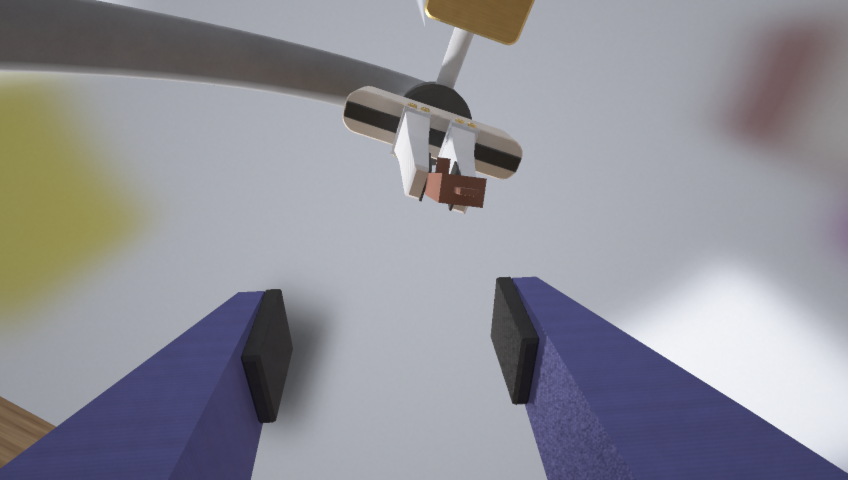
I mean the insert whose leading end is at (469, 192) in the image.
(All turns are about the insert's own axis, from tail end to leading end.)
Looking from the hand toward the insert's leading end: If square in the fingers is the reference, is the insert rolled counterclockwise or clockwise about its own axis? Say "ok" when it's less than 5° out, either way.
Clockwise
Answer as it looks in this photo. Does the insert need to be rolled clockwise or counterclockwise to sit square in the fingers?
Clockwise
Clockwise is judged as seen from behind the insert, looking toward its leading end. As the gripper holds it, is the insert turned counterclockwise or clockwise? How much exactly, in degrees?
10.5° clockwise
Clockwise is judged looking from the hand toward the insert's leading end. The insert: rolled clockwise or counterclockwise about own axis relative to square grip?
Clockwise
